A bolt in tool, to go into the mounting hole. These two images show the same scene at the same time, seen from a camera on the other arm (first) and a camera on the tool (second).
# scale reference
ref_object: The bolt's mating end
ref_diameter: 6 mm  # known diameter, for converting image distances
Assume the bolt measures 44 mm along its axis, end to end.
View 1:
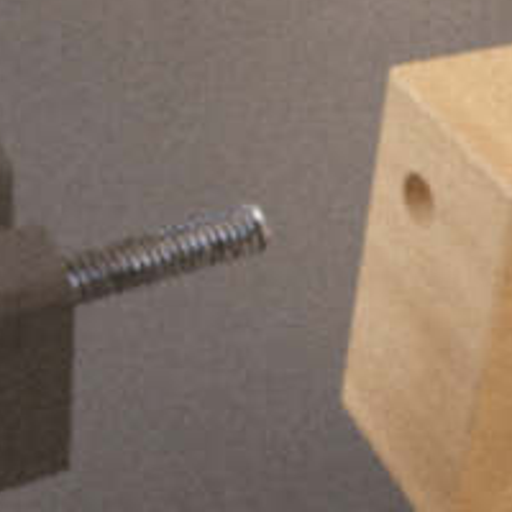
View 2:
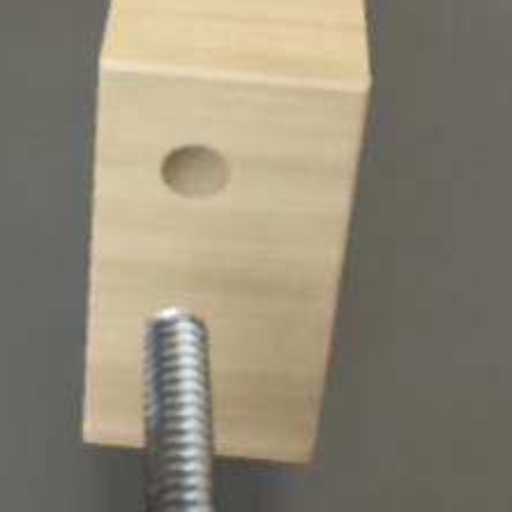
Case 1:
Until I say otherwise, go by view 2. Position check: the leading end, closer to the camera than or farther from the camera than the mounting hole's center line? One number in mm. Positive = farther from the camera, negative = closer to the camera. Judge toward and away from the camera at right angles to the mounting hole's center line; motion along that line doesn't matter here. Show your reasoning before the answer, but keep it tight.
View 2: leading end at [175, 329], mounting hole at [195, 172]
View 1: leading end at [256, 227], mounting hole at [418, 201]
Let g be the gap along the axis, d the offset away from view 2's camera, and s the offset to the right in view 2
s ≈ -0.5 mm
In view 2 it looks 14.3 mm out along the axis: 0.66 g + 0.75 d = 14.3
In view 1 it looks -1.1 mm across the axis (down is positive): 0.73 d + 0.68 s = -1.1
Solving: g = 22.8 mm, d = -1.0 mm
Answer: -1.0
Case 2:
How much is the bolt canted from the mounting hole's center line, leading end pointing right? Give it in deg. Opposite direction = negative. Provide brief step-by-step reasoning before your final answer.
Leading end at [175, 329]
10 mm back along its center line: [178, 419]
If it were straight, that would be at [167, 419]
The difference has a component of 11.1 px right
At about 11.56 px/mm, that's 11.1 / 11.56 = 1.0 mm
Its tail end leans asin(1.0 / 10) = 6° that way, so its leading end points left
Answer: -6
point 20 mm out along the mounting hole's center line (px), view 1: [278, 232]
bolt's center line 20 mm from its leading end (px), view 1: [110, 270]
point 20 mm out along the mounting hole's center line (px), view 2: [182, 313]
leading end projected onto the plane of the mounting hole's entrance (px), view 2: [191, 163]
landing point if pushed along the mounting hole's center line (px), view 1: [418, 192]
